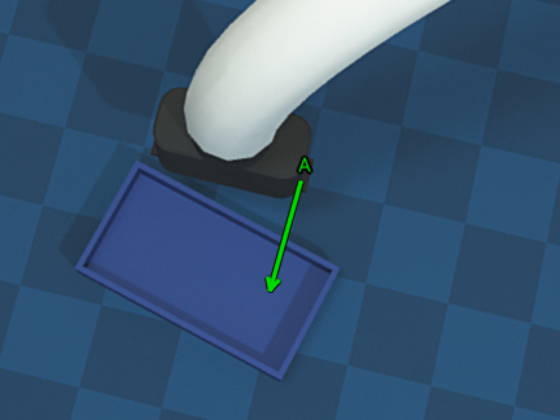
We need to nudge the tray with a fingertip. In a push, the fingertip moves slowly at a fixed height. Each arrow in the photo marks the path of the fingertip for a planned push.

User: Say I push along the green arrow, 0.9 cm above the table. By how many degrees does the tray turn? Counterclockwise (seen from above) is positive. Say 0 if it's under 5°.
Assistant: -24
